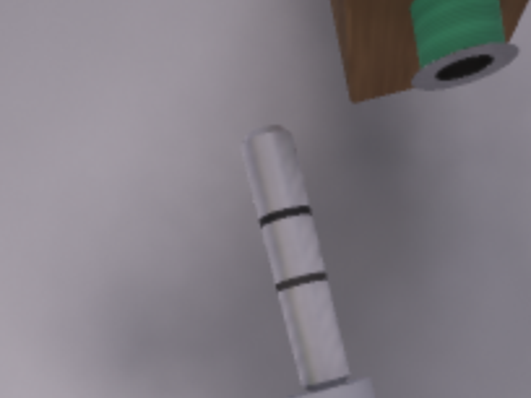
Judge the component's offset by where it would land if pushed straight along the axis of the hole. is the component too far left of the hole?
yes
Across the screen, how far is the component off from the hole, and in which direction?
23.9 mm to the left
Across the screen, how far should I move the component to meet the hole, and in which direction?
23.9 mm to the right
